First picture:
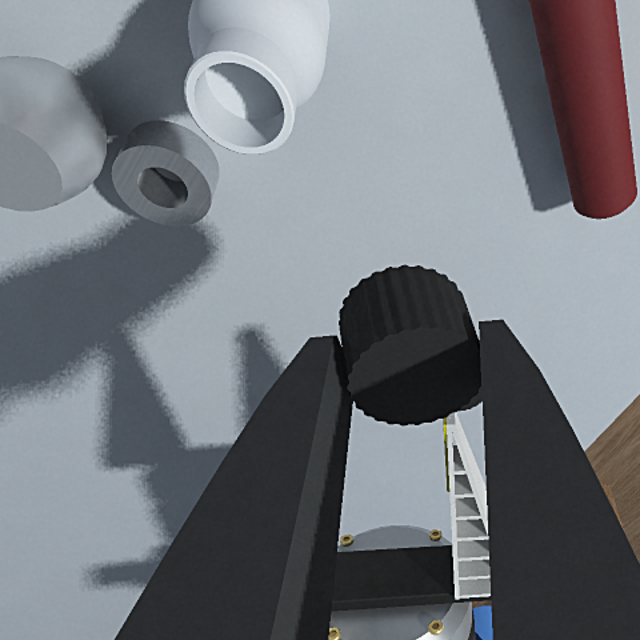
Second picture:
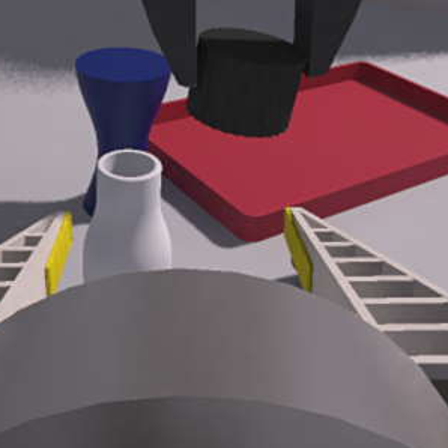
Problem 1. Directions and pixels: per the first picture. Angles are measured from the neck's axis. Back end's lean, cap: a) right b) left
a
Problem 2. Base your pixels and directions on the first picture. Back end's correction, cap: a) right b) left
b
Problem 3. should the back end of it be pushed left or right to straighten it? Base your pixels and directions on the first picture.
left
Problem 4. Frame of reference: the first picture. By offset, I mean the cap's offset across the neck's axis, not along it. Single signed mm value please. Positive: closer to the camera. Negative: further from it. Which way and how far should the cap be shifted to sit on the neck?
22.7
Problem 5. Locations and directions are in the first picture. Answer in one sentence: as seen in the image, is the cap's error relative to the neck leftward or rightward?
Its error is rightward.
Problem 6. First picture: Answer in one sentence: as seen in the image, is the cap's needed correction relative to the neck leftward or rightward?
Its needed correction is leftward.
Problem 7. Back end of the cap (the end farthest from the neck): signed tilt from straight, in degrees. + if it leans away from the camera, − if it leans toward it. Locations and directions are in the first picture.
-3°
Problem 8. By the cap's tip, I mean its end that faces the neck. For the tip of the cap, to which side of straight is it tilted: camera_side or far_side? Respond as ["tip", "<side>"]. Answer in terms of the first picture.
["tip", "far_side"]
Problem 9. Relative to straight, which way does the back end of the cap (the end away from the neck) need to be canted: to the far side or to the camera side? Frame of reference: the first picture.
Far side
